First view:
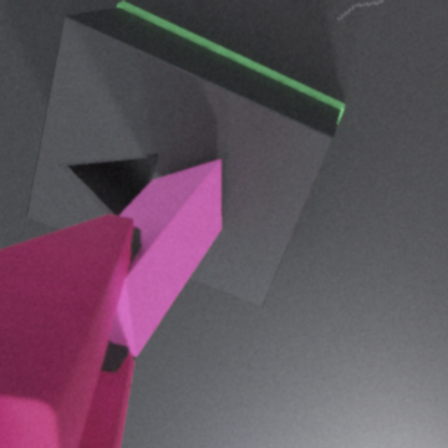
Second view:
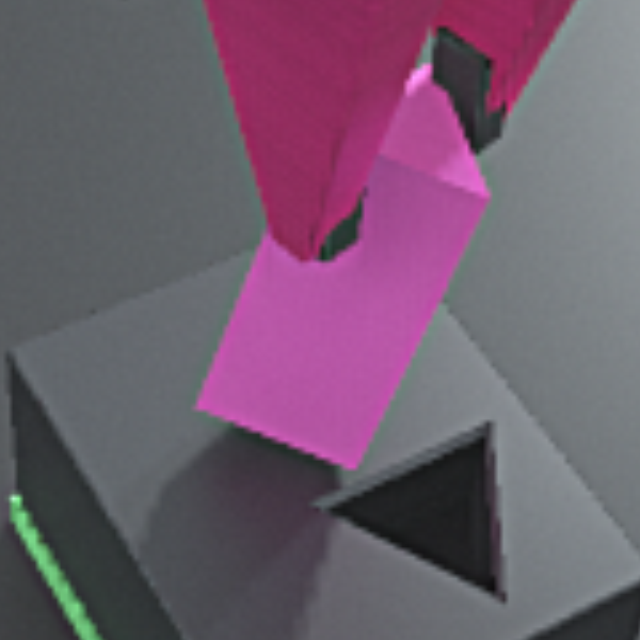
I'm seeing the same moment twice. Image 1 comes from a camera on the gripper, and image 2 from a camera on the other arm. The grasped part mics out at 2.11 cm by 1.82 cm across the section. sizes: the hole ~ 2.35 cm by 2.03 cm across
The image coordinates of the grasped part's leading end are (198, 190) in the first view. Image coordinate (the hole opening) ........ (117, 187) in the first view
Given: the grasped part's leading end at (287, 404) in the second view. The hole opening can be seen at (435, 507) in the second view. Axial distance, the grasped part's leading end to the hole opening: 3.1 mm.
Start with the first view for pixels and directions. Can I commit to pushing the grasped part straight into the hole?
Not yet. Swing the grasped part's back end 9° right and 10° up in the image, pivoting on its tip. Turn it 14° clockwise, as seen from its back end. Shift the grasped part 22.2 mm left. Then guide it straight in.
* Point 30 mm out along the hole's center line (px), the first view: (65, 231)
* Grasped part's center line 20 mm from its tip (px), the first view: (165, 232)
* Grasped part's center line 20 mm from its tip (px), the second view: (333, 300)
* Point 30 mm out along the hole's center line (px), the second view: (461, 357)
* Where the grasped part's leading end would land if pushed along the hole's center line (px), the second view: (286, 419)
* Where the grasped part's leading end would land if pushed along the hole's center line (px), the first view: (201, 186)
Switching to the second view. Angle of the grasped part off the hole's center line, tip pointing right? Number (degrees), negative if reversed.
-13
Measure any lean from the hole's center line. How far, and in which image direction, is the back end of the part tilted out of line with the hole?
13° to the right
